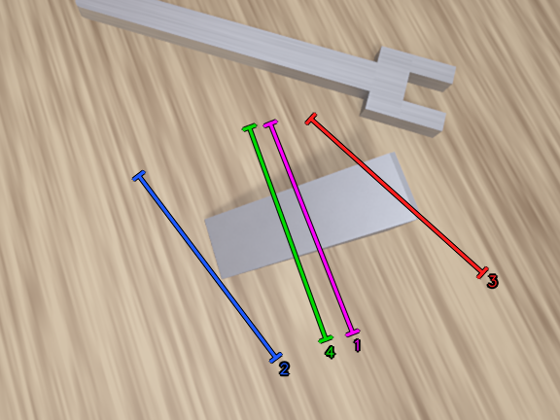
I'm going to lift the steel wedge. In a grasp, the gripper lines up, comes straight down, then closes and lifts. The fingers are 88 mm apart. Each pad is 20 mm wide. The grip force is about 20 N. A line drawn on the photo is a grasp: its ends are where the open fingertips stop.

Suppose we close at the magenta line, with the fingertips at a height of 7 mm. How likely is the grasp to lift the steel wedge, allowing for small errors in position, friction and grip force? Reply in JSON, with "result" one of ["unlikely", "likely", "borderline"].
{"result": "likely"}
